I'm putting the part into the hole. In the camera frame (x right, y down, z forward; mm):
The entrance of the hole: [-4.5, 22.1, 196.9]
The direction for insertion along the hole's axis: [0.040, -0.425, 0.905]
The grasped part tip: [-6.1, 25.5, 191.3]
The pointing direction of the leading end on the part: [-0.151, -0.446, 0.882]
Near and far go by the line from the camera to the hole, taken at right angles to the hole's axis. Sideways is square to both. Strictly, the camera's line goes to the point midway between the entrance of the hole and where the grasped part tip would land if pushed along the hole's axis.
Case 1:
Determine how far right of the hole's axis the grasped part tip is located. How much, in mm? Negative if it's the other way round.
-1.3

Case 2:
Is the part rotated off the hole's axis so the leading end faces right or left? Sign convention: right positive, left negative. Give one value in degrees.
-11

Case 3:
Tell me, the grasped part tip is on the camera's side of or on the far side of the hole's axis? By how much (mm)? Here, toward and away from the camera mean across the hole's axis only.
Far side, 0.8 mm
